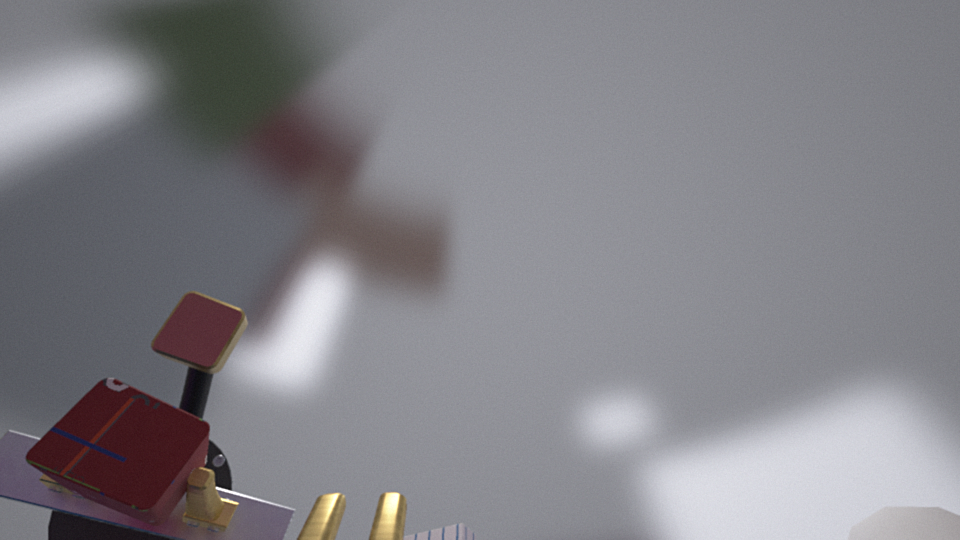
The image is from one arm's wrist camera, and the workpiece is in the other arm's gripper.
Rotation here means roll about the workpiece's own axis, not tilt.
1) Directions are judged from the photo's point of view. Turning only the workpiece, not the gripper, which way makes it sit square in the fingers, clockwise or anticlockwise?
anticlockwise
